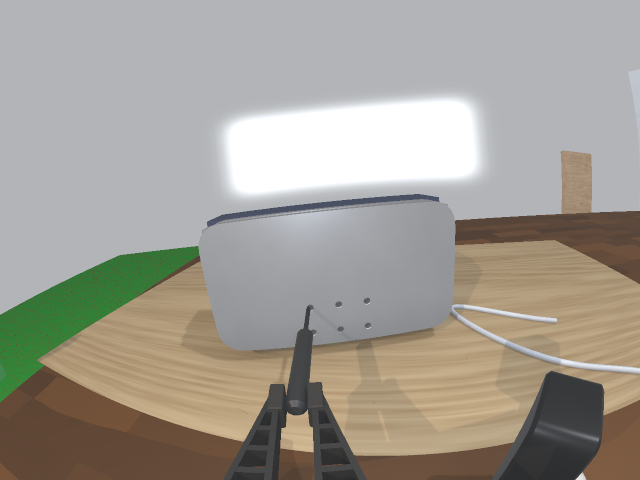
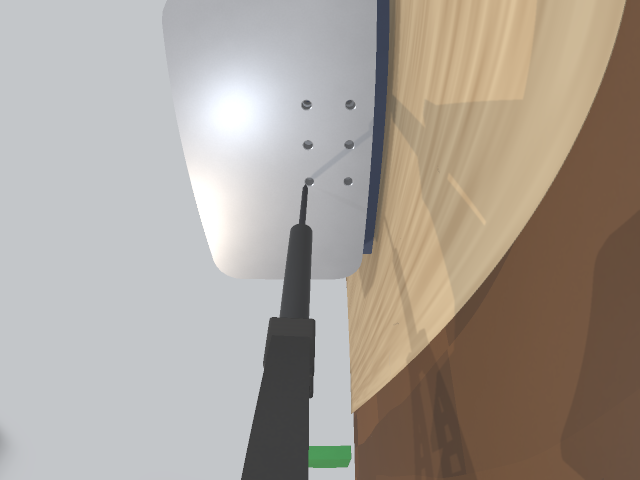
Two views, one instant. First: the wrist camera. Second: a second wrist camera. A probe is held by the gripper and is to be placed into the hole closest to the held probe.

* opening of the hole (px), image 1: (310, 307)
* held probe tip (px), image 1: (308, 306)
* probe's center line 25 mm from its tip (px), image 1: (306, 323)
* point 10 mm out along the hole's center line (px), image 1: (310, 314)
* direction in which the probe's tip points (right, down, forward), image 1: [0.03, -0.25, 0.97]
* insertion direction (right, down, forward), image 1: [-0.03, -0.25, 0.97]
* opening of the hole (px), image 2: (309, 181)
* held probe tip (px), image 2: (305, 184)
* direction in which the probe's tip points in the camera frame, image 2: [0.02, -0.69, 0.72]
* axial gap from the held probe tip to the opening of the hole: 1.3 mm
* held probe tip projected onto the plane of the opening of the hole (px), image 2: (305, 183)
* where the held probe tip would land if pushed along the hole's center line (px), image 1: (308, 305)
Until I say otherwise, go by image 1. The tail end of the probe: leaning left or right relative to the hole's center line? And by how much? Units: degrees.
4 deg left
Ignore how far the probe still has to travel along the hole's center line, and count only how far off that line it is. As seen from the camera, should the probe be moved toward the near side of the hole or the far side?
far
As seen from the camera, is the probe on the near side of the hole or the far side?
near
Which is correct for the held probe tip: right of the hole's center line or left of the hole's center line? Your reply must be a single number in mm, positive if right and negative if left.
-0.9
